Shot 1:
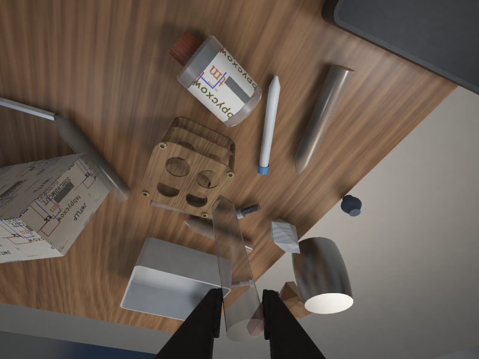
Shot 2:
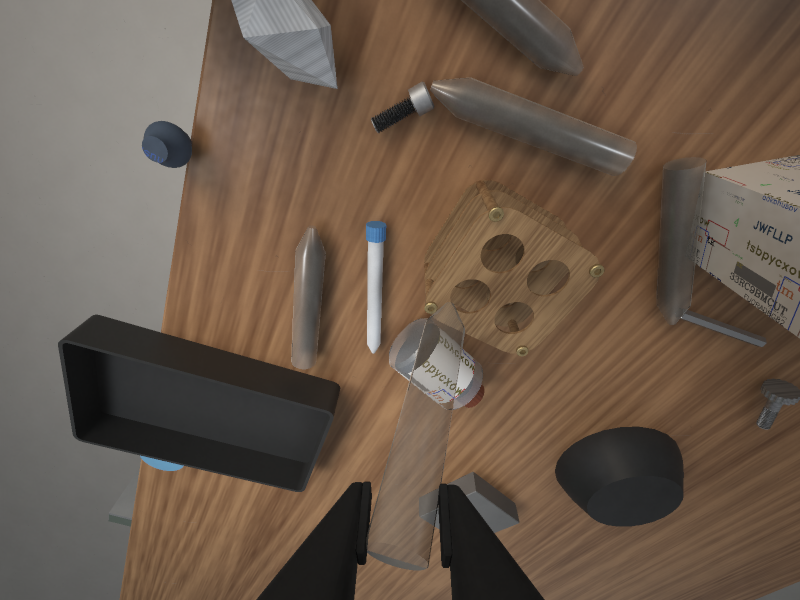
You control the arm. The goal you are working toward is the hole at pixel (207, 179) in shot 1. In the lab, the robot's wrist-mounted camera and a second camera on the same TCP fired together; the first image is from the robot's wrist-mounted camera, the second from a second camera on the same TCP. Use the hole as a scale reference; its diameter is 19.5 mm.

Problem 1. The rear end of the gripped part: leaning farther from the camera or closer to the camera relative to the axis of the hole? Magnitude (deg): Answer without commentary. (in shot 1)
closer, 10 deg

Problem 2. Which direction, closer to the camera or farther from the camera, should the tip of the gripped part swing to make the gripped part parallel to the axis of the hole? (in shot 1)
closer

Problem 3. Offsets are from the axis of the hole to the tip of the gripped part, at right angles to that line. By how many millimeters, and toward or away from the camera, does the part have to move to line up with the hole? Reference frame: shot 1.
2.5 mm toward the camera.

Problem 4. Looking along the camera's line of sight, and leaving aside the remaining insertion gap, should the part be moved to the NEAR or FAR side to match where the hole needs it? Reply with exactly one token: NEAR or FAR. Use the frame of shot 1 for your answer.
NEAR
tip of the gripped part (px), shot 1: (220, 197)
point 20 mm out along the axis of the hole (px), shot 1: (204, 196)
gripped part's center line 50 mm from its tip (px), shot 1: (229, 244)
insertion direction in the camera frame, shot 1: [0.02, -0.62, 0.78]
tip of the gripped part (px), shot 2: (449, 305)
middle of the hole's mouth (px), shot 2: (470, 296)
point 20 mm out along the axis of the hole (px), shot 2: (475, 320)
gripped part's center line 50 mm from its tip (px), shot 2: (429, 398)
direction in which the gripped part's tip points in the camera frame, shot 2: [0.24, -0.63, 0.74]
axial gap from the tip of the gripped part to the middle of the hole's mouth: 15.6 mm
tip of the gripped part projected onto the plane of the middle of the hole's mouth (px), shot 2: (447, 287)
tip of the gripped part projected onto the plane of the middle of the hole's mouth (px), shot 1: (222, 184)
